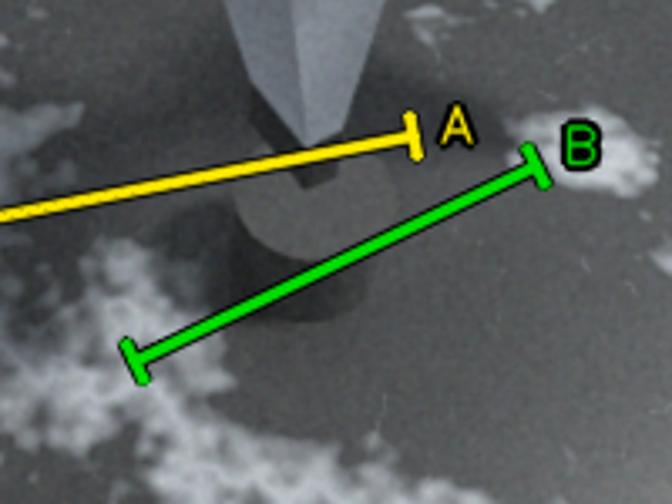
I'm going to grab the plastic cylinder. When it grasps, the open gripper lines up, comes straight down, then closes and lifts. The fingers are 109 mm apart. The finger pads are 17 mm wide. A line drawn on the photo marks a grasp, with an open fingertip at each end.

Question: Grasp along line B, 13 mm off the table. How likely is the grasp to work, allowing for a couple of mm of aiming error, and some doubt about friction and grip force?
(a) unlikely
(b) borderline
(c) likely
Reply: c
